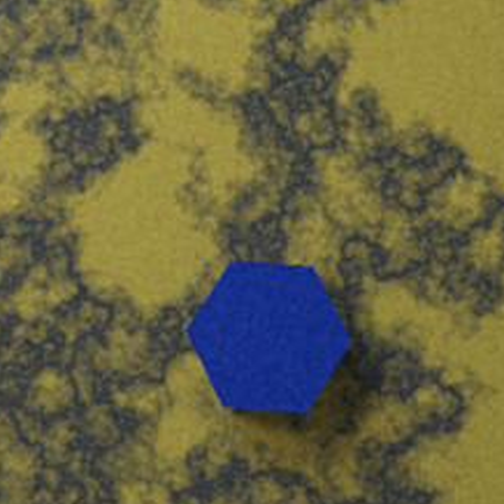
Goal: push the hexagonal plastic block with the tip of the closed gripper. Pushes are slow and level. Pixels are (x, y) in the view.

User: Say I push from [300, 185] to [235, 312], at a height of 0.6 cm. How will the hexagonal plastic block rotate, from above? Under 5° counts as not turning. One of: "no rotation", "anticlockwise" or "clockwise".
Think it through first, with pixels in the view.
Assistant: In the view, it goes mostly down.
The center of mass is at [266, 335].
The push's line passes left of the center of mass.
Pushing down, left of the center of mass, turns it counterclockwise.
Answer: anticlockwise
